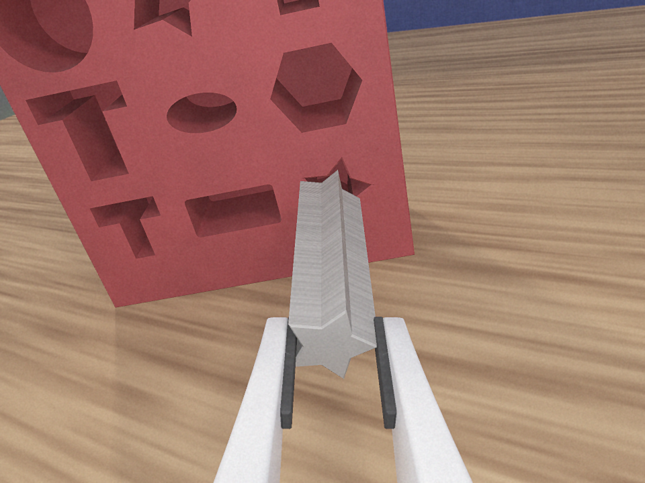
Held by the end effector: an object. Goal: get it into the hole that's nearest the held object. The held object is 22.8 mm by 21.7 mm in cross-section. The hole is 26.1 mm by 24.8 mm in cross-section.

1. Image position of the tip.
[327, 197]
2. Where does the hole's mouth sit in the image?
[336, 192]
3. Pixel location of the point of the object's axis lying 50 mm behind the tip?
[328, 279]
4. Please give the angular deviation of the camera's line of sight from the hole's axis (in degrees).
26 degrees
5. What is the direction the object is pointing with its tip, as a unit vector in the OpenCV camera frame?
[0.00, -0.54, 0.84]
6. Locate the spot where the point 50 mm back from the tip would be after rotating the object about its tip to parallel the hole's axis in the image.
[332, 275]
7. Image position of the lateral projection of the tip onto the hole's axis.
[338, 206]
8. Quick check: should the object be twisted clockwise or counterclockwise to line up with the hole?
counterclockwise
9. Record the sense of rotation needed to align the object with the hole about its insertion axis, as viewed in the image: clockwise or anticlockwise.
anticlockwise
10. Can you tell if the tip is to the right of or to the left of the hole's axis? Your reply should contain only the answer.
left
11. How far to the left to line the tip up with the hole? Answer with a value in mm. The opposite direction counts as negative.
-3.8
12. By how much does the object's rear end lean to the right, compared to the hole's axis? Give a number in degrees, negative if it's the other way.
-2
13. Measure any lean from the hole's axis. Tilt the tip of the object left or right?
Left
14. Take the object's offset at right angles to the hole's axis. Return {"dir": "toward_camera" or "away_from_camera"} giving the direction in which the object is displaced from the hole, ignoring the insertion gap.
{"dir": "toward_camera"}
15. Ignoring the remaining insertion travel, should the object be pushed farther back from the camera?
Yes.
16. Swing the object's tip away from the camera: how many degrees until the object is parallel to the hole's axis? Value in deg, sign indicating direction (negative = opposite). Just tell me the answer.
1
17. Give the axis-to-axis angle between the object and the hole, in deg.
2 degrees
